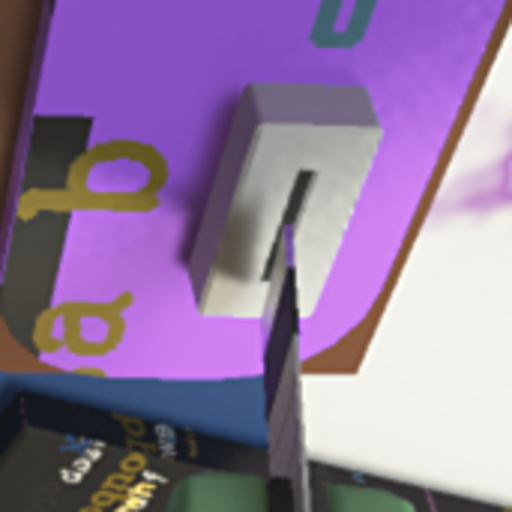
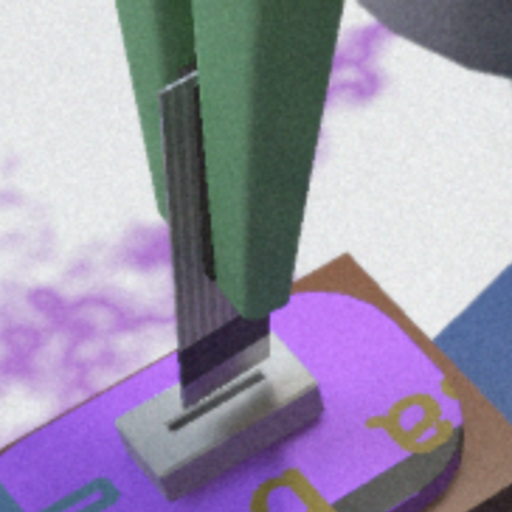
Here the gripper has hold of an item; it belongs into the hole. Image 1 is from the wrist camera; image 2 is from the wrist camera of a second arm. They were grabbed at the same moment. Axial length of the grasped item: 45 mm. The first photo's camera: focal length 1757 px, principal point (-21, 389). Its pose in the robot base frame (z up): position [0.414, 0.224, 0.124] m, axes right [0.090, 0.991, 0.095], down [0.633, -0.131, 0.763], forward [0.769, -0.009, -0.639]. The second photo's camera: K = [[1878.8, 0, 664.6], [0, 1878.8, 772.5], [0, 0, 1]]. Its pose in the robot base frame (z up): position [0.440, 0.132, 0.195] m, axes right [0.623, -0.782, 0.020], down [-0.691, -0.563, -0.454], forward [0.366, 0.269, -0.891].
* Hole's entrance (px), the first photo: (286, 230)
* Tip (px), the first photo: (276, 273)
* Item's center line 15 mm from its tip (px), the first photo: (286, 438)
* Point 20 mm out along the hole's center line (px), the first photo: (346, 432)
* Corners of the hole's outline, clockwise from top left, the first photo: (299, 172), (315, 173), (274, 283), (260, 283)
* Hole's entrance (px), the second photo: (216, 400)
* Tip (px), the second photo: (226, 381)
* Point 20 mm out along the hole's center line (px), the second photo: (177, 272)
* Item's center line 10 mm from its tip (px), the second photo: (223, 322)
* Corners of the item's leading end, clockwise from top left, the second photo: (181, 406), (265, 353), (269, 357), (185, 410)
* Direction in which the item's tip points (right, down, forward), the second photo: [-0.18, 0.41, 0.89]
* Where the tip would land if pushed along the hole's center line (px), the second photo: (232, 402)
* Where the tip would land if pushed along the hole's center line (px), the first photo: (266, 240)
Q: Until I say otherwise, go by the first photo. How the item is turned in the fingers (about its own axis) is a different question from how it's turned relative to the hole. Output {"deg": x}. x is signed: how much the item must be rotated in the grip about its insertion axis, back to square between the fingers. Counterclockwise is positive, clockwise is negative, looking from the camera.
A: {"deg": -6}
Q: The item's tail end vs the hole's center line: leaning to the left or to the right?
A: Left
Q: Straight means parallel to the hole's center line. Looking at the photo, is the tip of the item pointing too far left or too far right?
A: It's pointing too far right.
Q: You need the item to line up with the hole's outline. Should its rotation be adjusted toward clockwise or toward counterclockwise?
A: It should be adjusted toward clockwise.
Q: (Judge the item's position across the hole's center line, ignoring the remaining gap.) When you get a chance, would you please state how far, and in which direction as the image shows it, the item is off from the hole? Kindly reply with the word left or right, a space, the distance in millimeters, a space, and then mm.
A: left 1.7 mm
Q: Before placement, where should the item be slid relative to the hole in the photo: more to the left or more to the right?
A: It should be slid more to the right.
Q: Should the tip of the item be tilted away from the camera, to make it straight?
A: Yes
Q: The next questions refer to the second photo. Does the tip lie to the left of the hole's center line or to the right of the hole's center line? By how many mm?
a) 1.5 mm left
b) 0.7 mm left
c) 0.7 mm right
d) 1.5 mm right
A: d
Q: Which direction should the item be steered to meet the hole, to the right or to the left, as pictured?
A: It should be steered to the left.
